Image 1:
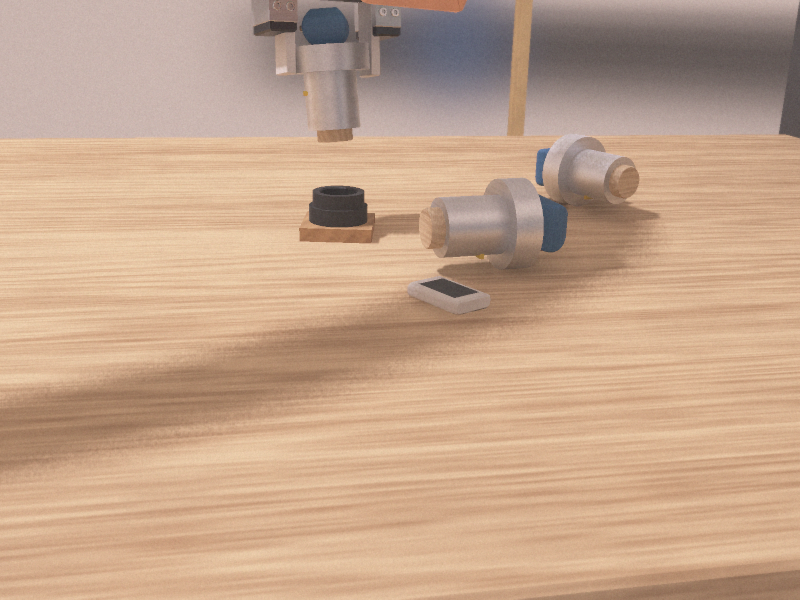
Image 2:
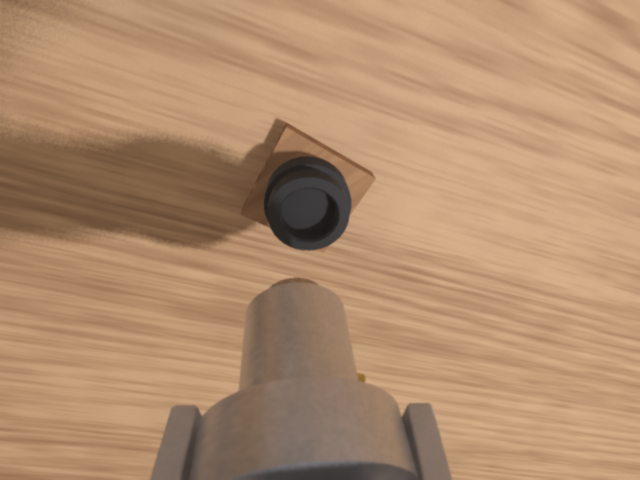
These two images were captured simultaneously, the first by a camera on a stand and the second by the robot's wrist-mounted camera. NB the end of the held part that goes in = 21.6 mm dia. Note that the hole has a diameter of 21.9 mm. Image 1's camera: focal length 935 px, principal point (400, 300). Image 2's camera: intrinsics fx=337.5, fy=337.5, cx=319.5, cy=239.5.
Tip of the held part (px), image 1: (335, 141)
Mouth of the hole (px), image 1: (338, 190)
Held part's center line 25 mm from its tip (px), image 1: (331, 99)
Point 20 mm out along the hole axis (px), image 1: (338, 157)
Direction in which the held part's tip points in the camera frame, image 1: [0.07, 0.97, 0.21]
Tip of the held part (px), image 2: (294, 298)
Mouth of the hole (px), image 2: (309, 216)
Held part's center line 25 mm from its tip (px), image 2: (298, 367)
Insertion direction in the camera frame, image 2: [-0.07, -0.52, 0.85]
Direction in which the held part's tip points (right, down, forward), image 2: [-0.10, -0.64, 0.77]
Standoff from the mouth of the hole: 27 mm
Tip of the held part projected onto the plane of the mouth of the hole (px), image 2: (294, 254)
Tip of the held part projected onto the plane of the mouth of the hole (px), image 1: (335, 184)
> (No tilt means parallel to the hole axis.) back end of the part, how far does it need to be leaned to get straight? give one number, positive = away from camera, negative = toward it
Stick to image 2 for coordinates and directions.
-8°
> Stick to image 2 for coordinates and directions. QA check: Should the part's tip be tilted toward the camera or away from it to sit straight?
The tip should be tilted 8° away from the camera.
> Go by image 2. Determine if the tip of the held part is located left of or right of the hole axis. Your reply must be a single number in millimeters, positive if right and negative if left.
-6
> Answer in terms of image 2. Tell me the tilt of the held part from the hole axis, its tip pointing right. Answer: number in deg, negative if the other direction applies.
-1
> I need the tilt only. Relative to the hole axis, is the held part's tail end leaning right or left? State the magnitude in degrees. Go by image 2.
1° right
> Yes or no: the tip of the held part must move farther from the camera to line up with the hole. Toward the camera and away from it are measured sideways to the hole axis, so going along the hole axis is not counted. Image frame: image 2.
No
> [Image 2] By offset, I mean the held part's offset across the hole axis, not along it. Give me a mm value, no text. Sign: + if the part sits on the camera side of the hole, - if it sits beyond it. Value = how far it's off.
-17
